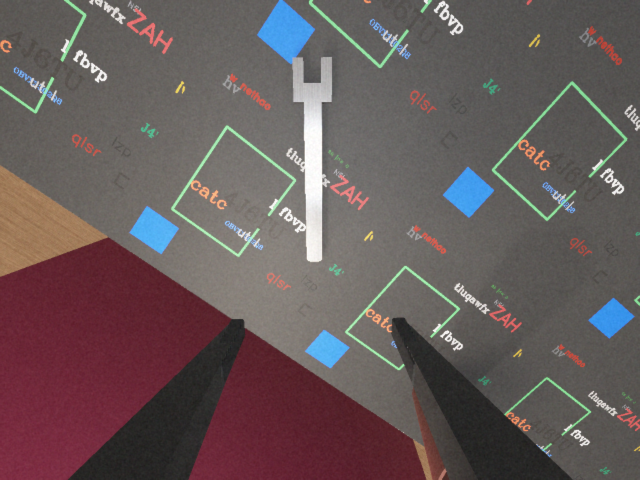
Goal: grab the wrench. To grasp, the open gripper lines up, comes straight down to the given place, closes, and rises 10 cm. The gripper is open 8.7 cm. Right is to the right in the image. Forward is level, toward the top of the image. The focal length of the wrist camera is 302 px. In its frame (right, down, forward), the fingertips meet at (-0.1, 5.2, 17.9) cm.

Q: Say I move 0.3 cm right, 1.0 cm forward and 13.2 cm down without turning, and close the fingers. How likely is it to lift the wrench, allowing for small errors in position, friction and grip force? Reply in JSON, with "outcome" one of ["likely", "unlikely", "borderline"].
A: {"outcome": "borderline"}

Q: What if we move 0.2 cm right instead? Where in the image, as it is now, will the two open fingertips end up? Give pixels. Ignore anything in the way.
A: (248, 327) and (394, 326)

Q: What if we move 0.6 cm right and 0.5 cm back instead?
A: (255, 335) and (401, 334)

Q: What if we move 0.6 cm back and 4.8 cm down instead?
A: (260, 299) and (375, 298)

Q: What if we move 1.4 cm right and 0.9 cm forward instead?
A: (268, 313) and (416, 312)
